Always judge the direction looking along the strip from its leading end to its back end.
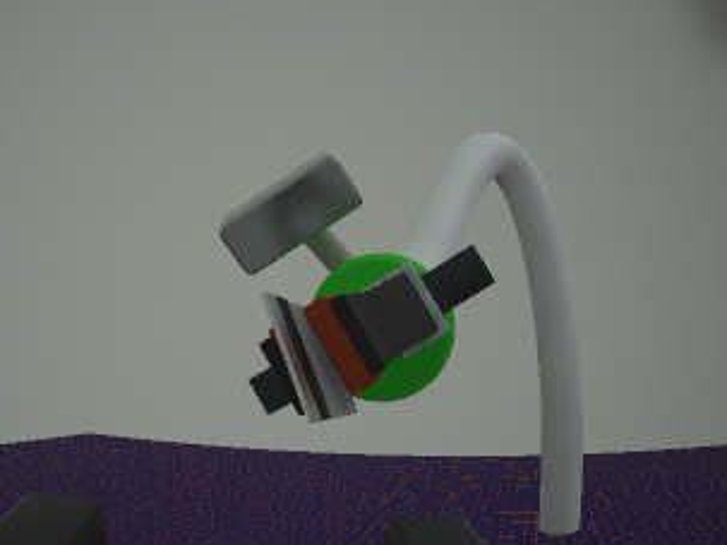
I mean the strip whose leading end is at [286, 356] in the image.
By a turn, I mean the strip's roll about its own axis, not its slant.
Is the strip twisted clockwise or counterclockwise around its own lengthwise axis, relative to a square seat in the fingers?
clockwise
